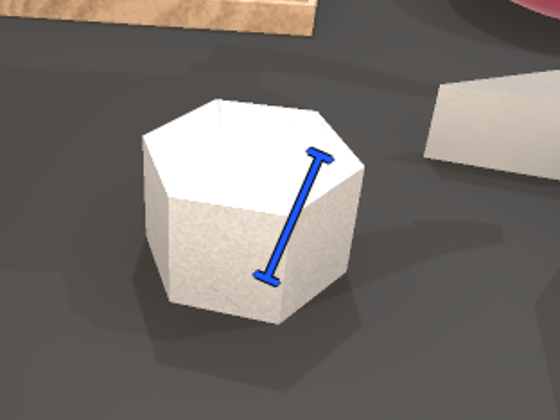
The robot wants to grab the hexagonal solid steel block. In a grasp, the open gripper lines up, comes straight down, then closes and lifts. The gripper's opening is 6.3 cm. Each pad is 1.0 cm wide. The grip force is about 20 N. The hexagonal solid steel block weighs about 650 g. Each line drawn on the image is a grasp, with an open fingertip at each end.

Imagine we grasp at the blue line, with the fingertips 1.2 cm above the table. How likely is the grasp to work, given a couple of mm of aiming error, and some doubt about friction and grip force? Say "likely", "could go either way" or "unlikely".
unlikely
